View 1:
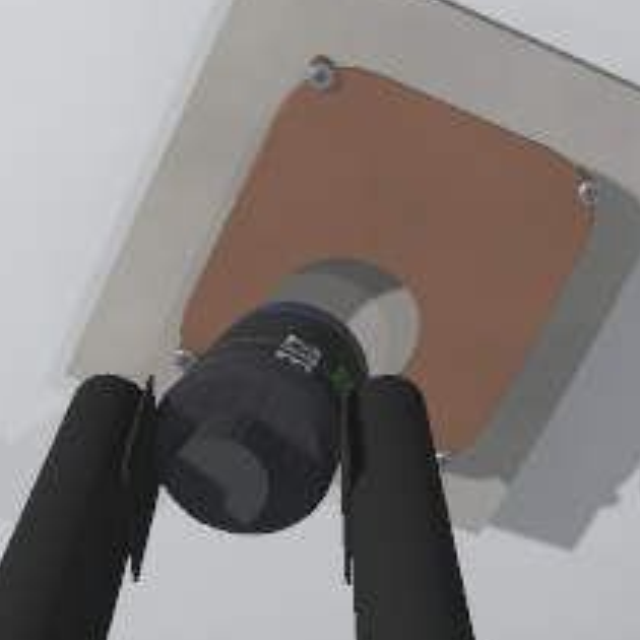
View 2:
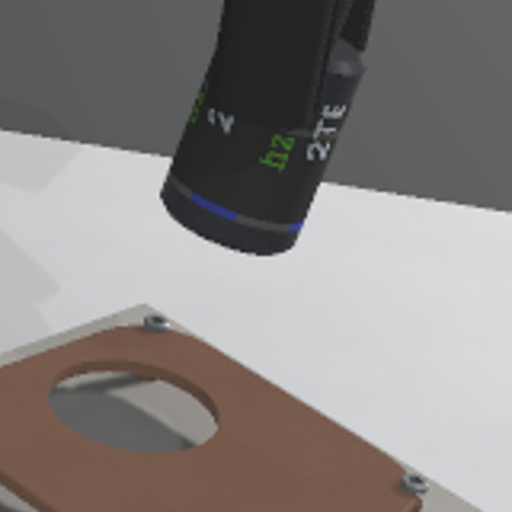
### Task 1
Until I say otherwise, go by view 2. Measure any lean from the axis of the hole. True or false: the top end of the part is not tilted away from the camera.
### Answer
False
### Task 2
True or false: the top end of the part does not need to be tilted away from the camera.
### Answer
True
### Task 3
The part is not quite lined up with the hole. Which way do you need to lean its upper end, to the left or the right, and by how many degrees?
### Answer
To the left, 11°
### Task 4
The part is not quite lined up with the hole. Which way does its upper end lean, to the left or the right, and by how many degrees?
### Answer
To the right, 11°
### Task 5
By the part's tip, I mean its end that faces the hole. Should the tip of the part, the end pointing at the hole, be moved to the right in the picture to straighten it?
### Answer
Yes
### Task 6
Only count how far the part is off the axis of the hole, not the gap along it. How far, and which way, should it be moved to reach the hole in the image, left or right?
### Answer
12.5 mm left
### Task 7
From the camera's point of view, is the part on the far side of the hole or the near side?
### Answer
The far side
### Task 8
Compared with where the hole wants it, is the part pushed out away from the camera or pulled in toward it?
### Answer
Pushed out
